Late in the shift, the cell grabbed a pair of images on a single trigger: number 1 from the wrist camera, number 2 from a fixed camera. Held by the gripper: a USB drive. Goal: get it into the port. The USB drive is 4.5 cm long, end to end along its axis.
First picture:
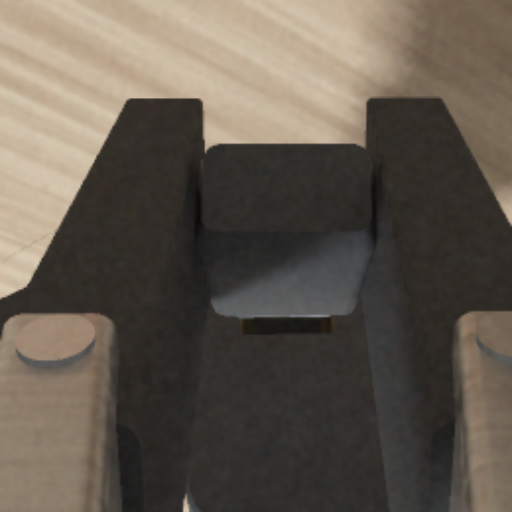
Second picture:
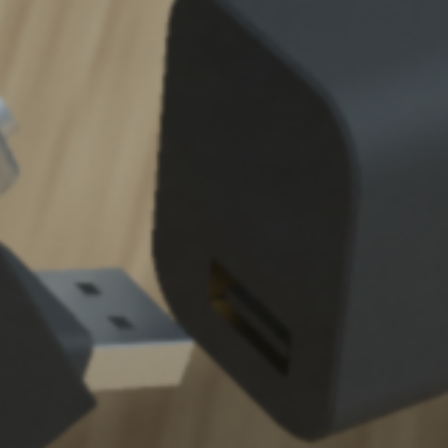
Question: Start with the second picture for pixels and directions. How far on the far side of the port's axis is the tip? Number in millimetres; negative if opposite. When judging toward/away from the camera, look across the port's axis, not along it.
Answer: -3
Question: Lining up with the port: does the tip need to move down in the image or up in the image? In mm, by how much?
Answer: down, 2 mm
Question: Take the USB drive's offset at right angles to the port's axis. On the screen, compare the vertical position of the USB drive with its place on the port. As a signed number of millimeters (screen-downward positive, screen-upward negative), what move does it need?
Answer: +2 mm
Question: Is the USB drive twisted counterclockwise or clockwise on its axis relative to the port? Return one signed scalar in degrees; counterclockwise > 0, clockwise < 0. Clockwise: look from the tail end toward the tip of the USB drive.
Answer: 0
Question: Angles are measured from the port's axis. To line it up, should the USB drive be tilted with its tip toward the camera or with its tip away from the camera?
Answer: Tilt it 11° with its tip toward the camera.
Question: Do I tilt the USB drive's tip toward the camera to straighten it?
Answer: Yes.
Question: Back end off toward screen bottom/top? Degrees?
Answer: Toward screen top, 12°
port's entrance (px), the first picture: (287, 316)
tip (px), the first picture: (283, 299)
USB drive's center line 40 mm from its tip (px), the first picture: (286, 204)
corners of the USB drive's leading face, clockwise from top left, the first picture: (236, 282), (330, 281), (331, 317), (235, 317)
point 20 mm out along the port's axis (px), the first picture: (286, 238)
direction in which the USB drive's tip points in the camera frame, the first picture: [-0.02, 0.43, 0.90]
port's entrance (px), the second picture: (249, 317)
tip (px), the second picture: (150, 325)
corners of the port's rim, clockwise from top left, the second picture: (211, 255), (292, 332), (287, 380), (207, 302)
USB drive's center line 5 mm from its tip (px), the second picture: (103, 328)
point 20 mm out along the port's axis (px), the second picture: (52, 384)
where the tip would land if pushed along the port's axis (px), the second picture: (254, 290)
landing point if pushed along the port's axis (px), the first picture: (283, 338)
